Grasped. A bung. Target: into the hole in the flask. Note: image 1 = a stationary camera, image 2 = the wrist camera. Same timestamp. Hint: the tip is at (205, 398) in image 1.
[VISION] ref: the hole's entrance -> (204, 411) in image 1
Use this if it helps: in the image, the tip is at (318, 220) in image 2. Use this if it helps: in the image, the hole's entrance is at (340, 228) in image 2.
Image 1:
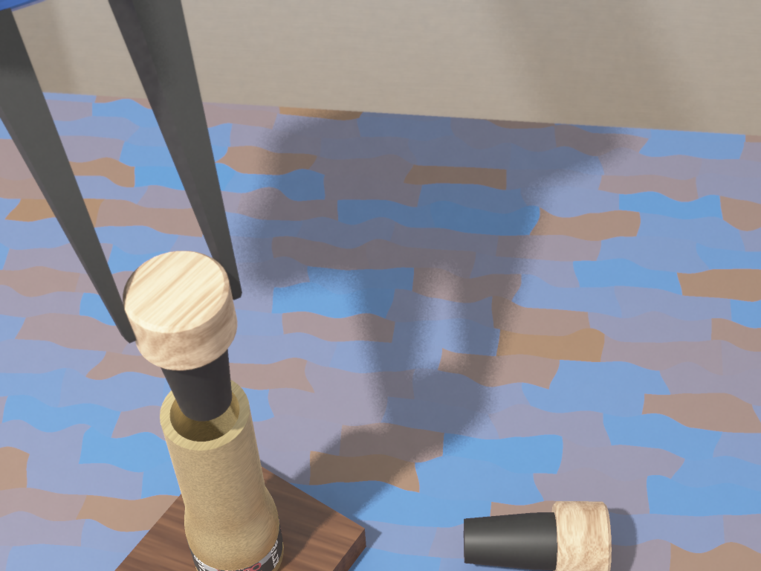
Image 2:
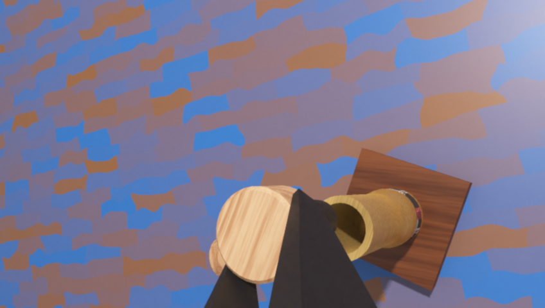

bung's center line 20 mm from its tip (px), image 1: (192, 350)
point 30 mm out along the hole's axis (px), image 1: (188, 344)
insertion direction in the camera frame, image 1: [0.03, 0.62, 0.78]
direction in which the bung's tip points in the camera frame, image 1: [0.06, 0.64, 0.76]
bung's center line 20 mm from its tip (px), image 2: (293, 225)
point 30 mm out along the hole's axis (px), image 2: (305, 236)
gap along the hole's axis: 12.6 mm
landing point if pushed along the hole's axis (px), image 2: (332, 217)
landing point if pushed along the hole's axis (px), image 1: (211, 425)
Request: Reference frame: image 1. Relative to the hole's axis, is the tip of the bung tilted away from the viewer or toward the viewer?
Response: toward
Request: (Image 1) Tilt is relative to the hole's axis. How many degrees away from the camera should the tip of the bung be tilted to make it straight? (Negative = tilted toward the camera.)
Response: 2°
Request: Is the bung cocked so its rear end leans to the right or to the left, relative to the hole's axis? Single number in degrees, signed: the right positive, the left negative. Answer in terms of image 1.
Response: -1
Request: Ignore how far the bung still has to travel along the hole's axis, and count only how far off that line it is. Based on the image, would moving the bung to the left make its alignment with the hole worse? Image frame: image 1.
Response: No
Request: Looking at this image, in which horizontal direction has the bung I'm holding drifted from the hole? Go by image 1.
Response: To the right.
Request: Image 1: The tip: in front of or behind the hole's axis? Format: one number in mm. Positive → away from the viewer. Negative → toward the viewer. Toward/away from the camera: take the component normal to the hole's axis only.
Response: -4.8
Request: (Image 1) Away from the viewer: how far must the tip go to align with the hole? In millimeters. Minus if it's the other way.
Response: +4.8
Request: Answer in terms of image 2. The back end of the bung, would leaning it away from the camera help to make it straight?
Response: Yes
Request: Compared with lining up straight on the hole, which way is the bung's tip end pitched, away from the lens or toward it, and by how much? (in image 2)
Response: Away from the lens, 2°
